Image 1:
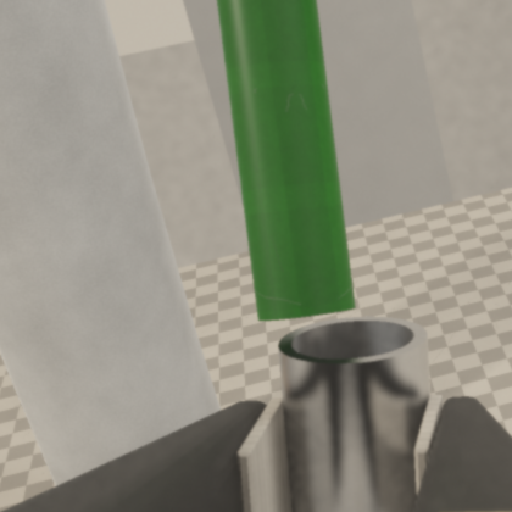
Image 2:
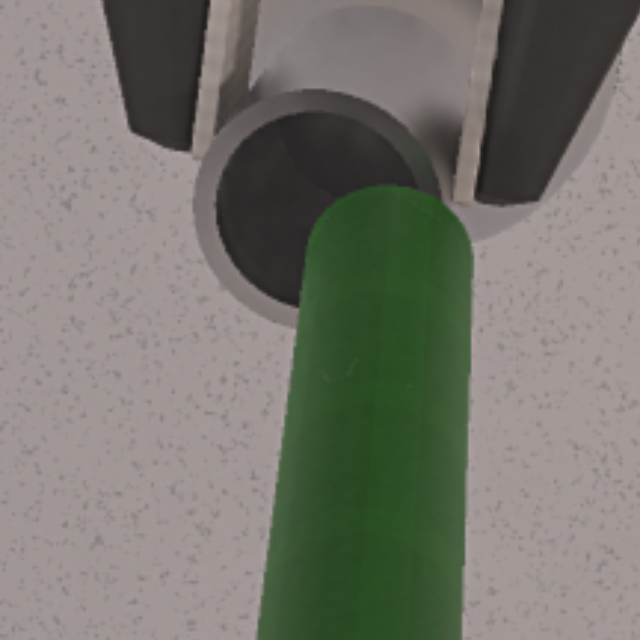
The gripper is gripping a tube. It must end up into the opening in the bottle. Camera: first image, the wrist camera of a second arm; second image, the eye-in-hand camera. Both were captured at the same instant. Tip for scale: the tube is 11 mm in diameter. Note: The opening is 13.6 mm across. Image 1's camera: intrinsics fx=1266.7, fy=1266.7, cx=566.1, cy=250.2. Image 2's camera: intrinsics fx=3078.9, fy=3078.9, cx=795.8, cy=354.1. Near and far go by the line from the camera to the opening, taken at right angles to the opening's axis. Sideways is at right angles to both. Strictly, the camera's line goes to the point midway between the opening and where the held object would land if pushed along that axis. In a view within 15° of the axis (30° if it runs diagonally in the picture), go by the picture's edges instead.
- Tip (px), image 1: (307, 313)
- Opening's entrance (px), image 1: (353, 338)
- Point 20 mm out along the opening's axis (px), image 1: (341, 164)
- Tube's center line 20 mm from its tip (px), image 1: (284, 138)
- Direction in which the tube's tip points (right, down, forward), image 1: [0.12, 0.99, 0.04]
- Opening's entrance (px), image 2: (318, 212)
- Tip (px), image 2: (390, 259)
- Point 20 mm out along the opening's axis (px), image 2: (276, 292)
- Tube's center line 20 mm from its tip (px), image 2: (377, 415)
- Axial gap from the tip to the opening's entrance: 2.5 mm
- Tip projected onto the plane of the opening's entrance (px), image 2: (394, 249)
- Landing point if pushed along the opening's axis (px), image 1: (309, 335)

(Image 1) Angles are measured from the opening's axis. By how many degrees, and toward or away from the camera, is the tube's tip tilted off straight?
13 degrees, toward the camera.

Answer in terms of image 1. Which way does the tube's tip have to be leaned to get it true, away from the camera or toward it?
Away

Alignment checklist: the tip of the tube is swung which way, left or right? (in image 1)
right

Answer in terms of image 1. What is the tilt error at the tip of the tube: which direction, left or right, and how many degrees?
Right, 3°

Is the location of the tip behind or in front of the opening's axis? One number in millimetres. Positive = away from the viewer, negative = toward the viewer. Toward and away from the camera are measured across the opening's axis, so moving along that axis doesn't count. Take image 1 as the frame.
2.7

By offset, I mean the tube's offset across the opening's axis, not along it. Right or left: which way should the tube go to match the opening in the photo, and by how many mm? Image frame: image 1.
Right, 4.9 mm
